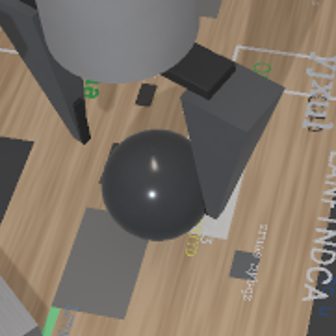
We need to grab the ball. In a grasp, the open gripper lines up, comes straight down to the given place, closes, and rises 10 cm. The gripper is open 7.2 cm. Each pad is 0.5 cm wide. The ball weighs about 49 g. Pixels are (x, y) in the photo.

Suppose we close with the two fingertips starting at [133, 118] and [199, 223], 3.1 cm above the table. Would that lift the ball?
Yes.
